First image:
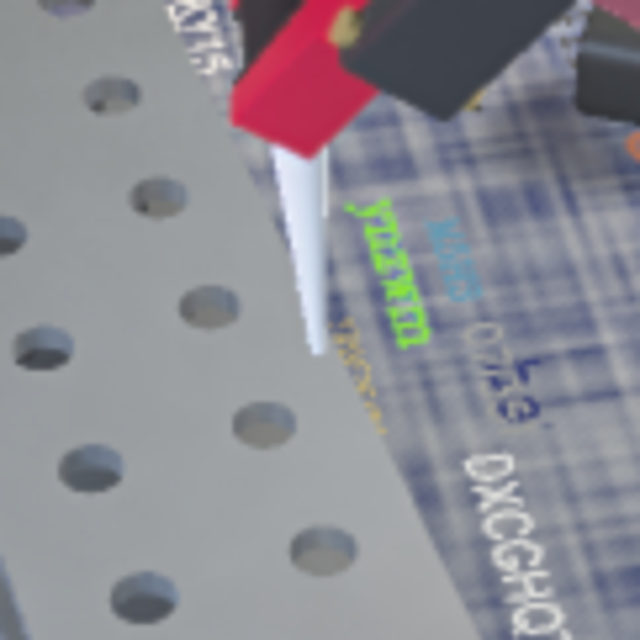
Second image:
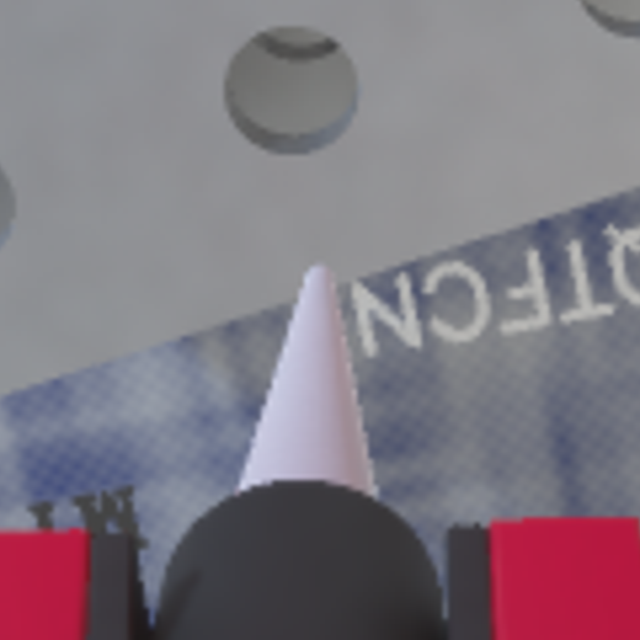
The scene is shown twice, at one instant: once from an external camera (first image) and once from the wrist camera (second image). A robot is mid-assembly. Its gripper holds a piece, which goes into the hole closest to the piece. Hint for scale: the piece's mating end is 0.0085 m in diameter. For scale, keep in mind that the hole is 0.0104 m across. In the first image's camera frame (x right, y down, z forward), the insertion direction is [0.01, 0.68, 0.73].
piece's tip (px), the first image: (318, 350)
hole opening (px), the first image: (323, 550)
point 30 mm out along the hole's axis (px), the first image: (320, 411)
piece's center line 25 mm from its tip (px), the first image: (306, 220)
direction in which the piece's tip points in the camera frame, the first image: [0.05, 0.68, 0.73]
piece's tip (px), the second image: (319, 277)
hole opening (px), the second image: (291, 91)
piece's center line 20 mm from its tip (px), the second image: (313, 394)
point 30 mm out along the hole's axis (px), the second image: (279, 227)
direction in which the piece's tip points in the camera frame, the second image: [0.00, -0.26, 0.97]
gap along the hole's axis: 39.5 mm
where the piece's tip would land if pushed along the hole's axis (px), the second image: (328, 88)
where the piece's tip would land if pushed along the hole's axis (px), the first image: (321, 536)
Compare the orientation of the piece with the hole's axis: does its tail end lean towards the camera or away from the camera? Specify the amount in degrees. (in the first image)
0 degrees
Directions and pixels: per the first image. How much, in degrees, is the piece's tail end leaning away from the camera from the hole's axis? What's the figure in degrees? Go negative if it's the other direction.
0
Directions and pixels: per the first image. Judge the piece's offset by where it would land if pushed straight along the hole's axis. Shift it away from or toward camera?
Toward
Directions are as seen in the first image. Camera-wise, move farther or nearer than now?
Nearer
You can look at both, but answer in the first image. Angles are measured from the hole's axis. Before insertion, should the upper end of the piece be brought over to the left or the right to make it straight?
right
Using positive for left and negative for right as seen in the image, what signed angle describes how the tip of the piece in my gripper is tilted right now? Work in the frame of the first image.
-3°
